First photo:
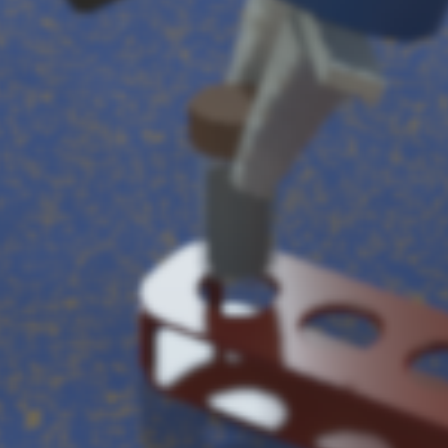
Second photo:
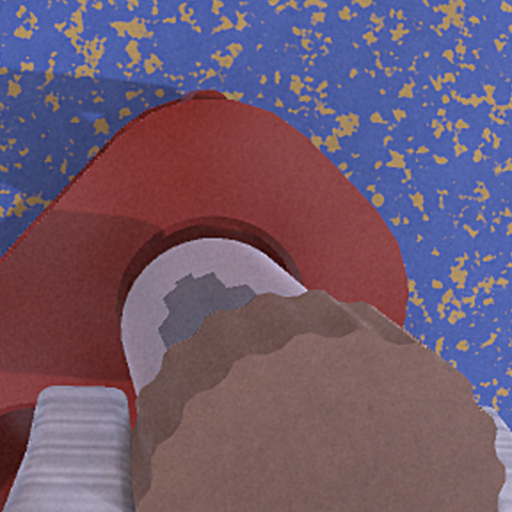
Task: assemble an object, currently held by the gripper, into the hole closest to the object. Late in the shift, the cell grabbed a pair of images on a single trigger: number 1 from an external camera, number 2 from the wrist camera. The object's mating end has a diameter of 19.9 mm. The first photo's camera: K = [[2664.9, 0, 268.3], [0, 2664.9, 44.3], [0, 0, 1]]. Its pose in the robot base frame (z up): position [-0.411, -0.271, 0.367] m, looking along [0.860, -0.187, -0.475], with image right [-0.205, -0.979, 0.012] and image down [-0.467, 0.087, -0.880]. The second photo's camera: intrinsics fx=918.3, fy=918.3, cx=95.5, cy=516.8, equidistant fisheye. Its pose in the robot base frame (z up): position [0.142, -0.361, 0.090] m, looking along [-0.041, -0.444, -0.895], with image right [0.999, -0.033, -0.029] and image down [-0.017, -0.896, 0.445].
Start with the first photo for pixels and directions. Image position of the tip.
(238, 268)
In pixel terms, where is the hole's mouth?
(237, 288)
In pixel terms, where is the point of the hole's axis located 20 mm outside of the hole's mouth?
(238, 222)
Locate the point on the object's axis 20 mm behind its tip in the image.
(238, 198)
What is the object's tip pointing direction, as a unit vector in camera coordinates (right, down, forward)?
[-0.01, 0.92, 0.40]
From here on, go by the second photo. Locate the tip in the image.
(210, 325)
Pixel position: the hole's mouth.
(212, 311)
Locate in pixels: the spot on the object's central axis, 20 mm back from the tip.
(247, 382)
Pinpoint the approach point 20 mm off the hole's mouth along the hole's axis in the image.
(231, 359)
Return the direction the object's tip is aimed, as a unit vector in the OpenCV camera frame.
[-0.05, -0.45, 0.89]
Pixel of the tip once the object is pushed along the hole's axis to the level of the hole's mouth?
(205, 310)
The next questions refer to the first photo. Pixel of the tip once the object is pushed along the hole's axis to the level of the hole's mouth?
(238, 290)
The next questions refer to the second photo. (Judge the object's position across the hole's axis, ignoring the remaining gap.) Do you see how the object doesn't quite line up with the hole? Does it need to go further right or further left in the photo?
It needs to go further right.
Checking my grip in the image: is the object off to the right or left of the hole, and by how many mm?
Left, 0.8 mm
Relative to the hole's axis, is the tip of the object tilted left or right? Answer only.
Left
